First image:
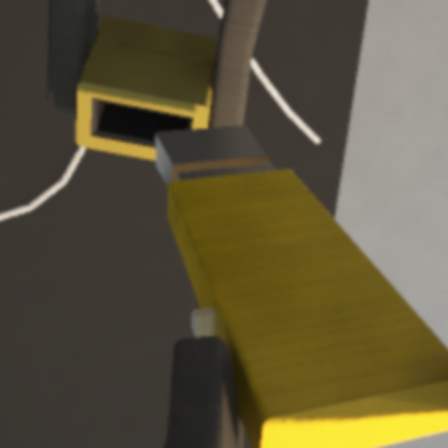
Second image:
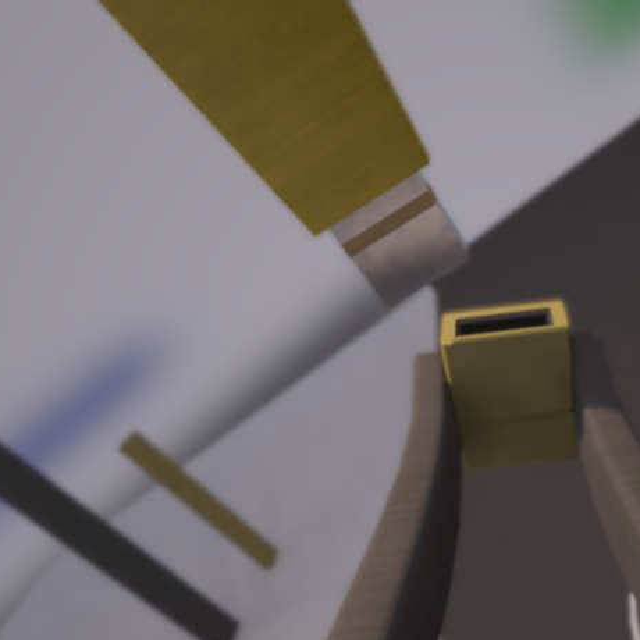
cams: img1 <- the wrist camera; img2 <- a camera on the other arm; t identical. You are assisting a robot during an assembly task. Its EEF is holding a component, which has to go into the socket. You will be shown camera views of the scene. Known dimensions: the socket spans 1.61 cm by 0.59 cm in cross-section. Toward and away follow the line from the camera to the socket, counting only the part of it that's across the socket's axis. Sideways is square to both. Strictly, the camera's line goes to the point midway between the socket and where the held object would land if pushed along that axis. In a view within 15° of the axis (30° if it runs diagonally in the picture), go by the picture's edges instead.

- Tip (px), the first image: x=200, y=142
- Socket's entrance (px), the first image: x=141, y=126
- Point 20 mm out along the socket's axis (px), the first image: x=126, y=186
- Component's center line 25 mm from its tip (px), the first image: x=251, y=228
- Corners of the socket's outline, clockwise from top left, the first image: x=96, y=102, x=188, y=120, x=185, y=150, x=95, y=132
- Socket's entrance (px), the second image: x=503, y=321
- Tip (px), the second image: x=429, y=278
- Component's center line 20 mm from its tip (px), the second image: x=353, y=168
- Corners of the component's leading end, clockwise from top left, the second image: x=392, y=295, x=467, y=249, x=469, y=260, x=390, y=307
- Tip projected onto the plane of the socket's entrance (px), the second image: x=442, y=344
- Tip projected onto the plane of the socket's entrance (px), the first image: x=206, y=108

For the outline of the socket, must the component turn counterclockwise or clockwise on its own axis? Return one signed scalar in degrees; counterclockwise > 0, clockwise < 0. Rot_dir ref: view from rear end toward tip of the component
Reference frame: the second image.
-4

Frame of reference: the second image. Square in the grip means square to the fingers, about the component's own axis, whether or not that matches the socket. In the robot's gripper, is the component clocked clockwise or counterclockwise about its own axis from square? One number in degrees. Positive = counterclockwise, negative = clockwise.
-14

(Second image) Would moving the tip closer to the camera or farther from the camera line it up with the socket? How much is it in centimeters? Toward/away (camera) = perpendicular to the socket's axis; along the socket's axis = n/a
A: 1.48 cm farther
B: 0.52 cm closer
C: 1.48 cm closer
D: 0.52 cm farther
D

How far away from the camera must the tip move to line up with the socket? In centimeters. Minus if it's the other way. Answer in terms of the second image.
+0.52

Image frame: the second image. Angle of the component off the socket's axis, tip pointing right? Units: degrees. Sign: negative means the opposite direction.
+23

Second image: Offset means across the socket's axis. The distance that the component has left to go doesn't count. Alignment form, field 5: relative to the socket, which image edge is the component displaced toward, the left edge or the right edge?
Left edge
